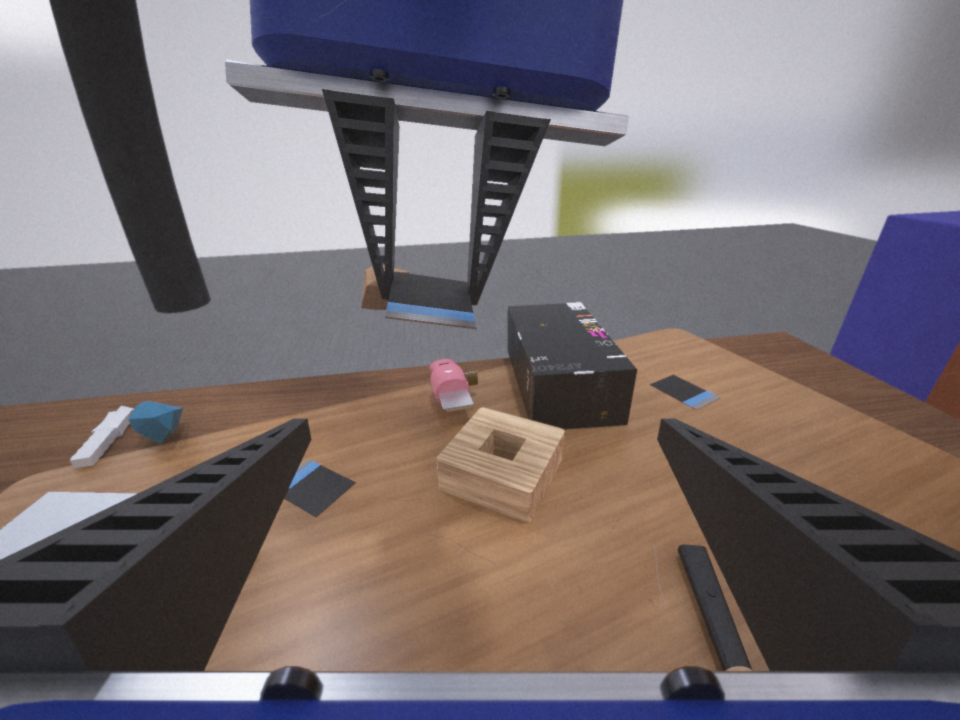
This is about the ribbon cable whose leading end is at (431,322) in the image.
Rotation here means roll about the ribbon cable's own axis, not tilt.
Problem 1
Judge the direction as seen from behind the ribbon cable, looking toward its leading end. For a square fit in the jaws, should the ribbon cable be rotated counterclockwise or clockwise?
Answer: Clockwise
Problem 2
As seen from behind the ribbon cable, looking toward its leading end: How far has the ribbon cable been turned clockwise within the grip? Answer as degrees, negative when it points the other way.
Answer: -4
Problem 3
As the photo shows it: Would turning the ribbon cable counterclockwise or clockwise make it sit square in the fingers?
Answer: Counterclockwise
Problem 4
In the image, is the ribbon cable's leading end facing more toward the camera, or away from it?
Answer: Toward
